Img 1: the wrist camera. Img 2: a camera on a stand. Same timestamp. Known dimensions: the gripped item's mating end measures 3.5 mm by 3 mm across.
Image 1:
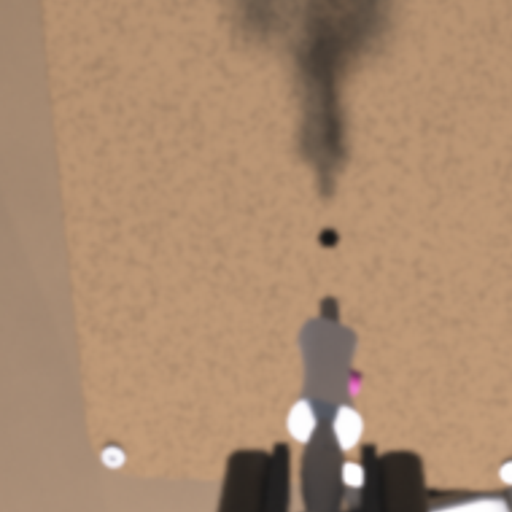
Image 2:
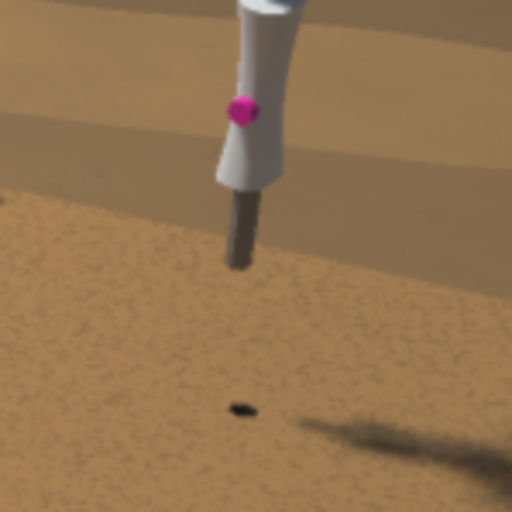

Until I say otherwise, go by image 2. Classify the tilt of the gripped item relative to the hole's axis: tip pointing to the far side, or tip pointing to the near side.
far side

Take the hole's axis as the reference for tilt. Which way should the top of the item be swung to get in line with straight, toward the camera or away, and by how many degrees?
Away from the camera, 2.8°

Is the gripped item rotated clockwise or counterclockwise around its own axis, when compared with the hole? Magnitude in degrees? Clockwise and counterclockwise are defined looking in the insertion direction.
Unclear from this view: probably between 33.0° clockwise and 1.0° counterclockwise. A closer look or another angle would help.

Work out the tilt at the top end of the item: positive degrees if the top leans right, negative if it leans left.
-1.7°

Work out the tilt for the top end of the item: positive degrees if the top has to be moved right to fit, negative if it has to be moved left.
+1.7°

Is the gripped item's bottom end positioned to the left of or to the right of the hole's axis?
left

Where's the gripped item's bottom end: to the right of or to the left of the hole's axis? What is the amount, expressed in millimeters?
left, 4 mm
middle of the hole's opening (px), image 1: [328, 237]
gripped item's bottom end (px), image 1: [329, 303]
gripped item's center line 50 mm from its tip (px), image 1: [323, 467]
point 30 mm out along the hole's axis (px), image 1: [315, 301]
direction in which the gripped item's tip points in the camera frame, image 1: [0.02, -0.46, 0.89]
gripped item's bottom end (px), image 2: [237, 264]
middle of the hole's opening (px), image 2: [243, 410]
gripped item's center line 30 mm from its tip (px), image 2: [265, 63]
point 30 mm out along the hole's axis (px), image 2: [278, 212]
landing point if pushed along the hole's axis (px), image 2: [213, 409]
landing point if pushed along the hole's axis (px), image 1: [337, 257]

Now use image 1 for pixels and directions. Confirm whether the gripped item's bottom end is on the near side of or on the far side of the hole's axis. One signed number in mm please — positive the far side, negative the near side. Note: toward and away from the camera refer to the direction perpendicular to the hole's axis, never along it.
3

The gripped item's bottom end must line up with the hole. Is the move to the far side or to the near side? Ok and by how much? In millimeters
near side, 3 mm
